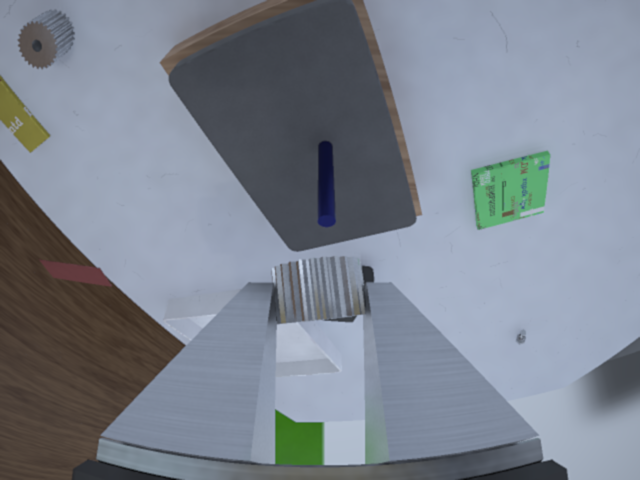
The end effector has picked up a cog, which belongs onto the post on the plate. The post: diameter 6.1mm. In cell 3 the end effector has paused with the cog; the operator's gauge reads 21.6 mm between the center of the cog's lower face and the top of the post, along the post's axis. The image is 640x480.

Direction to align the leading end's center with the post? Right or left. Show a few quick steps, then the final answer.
Leading end at (315, 265), post at (326, 221)
Gap along the axis ≈ 21.6 mm
Pushed straight on, it lands at (316, 208)
Its miss has a component of 10.3 px left
Scale that way ≈ 3.11 px/mm
Offset = 10.3 / 3.11 = 3.3 mm
Final answer: right

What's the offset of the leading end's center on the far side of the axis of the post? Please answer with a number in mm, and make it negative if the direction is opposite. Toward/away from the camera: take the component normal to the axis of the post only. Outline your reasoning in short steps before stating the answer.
Leading end at (315, 265), post at (326, 221)
Gap along the axis ≈ 21.6 mm
Pushed straight on, it lands at (316, 208)
Its miss has a component of 13.1 px toward the camera
Scale that way ≈ 2.07 px/mm
Offset = 13.1 / 2.07 = 6.3 mm
Final answer: -6.3

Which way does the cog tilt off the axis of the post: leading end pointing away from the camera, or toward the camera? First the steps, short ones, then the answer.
If it were straight, the cog would be seen about 56° from end-on
It's seen about 81° from end-on
Its tail end leans 81 - 56 = 25° away from the camera, so its leading end points toward the camera
Final answer: toward

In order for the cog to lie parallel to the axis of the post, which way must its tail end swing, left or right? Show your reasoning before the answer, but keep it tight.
Leading end at (315, 265)
10 mm back along its center line: (320, 301)
If it were straight, that would be at (315, 297)
The difference has a component of 4.2 px right
At about 3.75 px/mm, that's 4.2 / 3.75 = 1.1 mm
Its tail end leans asin(1.1 / 10) = 6° that way, so its leading end points left
Final answer: left

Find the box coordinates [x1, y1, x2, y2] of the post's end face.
[317, 215, 335, 227]

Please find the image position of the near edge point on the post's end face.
(326, 215)

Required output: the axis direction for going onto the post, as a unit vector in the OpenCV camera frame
[0.00, -0.79, 0.61]

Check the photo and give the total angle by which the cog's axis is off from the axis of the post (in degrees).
25°
